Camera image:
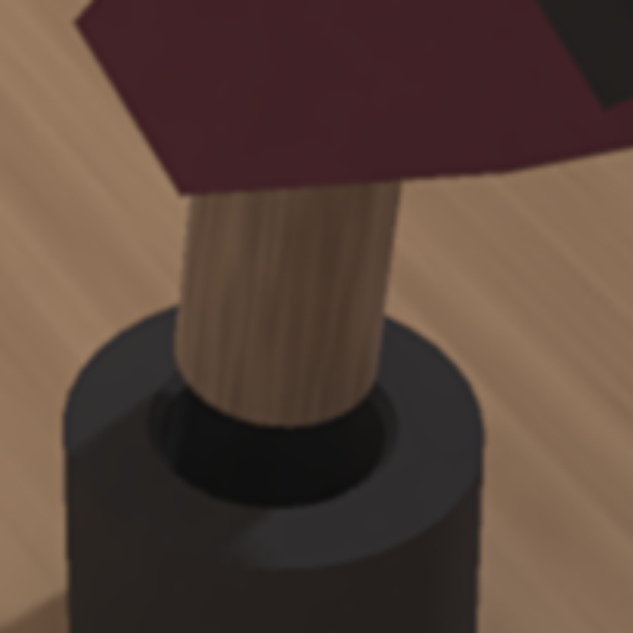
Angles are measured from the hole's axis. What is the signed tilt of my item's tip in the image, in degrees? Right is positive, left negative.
-5°
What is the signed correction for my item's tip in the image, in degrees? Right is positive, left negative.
5°
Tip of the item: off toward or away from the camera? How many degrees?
Away, 4°
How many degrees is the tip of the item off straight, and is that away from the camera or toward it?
4°, away from the camera
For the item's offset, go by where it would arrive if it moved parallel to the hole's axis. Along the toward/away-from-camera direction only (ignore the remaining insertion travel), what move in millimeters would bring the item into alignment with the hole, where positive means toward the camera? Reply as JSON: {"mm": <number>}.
{"mm": 2}
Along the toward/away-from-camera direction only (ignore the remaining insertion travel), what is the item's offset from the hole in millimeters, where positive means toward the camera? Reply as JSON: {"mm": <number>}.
{"mm": -2}
